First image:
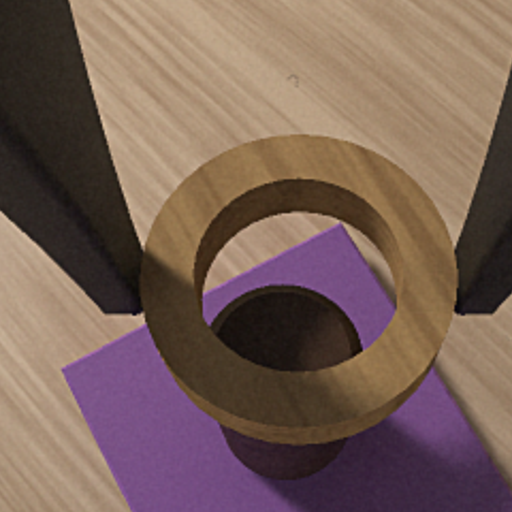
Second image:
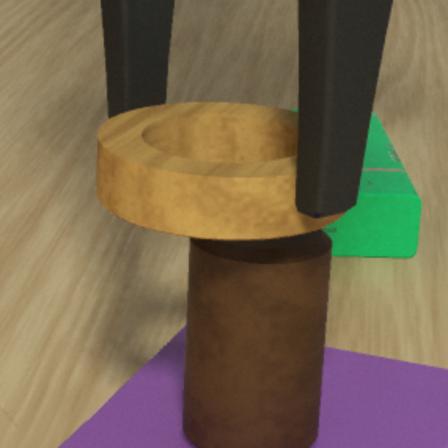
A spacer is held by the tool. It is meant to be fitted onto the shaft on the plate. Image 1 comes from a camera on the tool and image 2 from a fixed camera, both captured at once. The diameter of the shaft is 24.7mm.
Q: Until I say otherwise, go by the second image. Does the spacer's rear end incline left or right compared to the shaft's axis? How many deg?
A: 0 deg

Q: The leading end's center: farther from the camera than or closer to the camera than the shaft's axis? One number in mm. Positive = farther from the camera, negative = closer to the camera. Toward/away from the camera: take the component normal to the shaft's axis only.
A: -3

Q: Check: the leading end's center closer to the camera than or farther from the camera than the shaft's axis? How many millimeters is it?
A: Closer, 3 mm

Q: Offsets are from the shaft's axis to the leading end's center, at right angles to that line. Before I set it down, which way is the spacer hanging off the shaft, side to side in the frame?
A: Left

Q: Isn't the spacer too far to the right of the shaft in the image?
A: No

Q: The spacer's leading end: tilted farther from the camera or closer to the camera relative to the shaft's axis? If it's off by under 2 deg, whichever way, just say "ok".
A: ok

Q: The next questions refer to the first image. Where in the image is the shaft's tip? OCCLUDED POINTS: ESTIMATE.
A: (281, 356)

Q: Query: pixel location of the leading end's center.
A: (299, 299)

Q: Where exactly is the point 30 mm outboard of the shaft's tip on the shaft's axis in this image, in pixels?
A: (275, 281)

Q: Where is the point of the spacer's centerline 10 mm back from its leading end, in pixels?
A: (298, 272)

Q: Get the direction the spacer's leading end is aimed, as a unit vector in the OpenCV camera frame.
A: [0.01, 0.37, 0.93]

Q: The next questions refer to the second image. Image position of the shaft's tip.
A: (261, 227)

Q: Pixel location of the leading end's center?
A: (223, 196)

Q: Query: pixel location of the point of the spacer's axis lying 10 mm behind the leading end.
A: (225, 139)

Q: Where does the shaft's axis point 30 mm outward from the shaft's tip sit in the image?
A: (271, 56)

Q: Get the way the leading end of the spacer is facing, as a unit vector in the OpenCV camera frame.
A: [-0.05, 0.93, 0.37]

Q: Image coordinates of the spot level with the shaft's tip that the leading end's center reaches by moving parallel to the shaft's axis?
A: (221, 230)

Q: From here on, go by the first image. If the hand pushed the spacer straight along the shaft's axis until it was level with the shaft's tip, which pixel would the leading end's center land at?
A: (299, 313)
